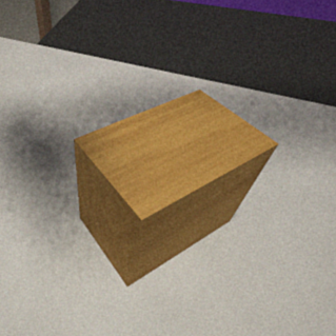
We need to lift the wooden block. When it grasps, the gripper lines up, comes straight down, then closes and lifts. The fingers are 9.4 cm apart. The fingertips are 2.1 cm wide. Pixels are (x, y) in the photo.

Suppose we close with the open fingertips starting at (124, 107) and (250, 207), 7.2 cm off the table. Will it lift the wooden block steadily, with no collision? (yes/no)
yes
